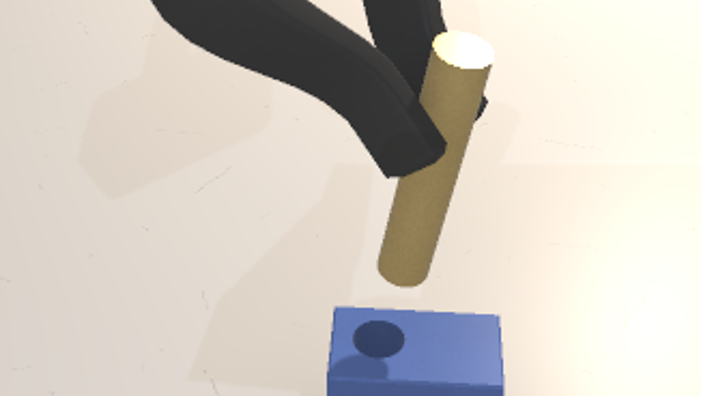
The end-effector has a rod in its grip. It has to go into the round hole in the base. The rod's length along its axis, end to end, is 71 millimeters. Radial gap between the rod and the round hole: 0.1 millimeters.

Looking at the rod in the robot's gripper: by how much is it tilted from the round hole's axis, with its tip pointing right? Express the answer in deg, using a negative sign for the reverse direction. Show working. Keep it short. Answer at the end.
Tip at [402, 267]
50 mm back along its center line: [443, 122]
If it were straight, that would be at [412, 109]
The difference has a component of 31.2 px right
At about 4.28 px/mm, that's 31.2 / 4.28 = 7.3 mm
Its tail end leans asin(7.3 / 50) = 8° that way, so its tip points left
=> -8
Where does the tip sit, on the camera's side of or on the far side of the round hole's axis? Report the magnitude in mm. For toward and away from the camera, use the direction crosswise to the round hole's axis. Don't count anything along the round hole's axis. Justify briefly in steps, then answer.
Tip at [402, 267], round hole at [378, 338]
Gap along the axis ≈ 18.2 mm
Pushed straight in, it lands at [399, 317]
Its miss has a component of 22.6 px away from the camera
Scale that way ≈ 2.66 px/mm
Offset = 22.6 / 2.66 = 8.5 mm
=> Far side, 8.5 mm
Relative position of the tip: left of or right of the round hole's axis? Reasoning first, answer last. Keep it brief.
Tip at [402, 267], round hole at [378, 338]
Gap along the axis ≈ 18.2 mm
Pushed straight in, it lands at [399, 317]
Its miss has a component of 19.6 px right
Scale that way ≈ 3.71 px/mm
Offset = 19.6 / 3.71 = 5.3 mm
=> Right
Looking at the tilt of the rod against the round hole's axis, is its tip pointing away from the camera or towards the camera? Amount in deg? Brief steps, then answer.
If it were straight, the rod would be seen about 48° from end-on
It's seen about 44° from end-on
Its tail end leans 48 - 44 = 4° towards the camera, so its tip points away from the camera
=> Away, 4°
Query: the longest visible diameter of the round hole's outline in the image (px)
52 px
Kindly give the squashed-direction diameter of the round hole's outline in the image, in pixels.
38 px
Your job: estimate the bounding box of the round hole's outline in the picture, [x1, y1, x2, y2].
[352, 320, 404, 358]
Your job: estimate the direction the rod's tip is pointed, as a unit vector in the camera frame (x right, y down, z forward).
[-0.18, 0.74, 0.65]
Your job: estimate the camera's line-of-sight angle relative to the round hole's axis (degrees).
44°
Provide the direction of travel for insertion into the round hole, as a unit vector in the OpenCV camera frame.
[-0.03, 0.80, 0.60]
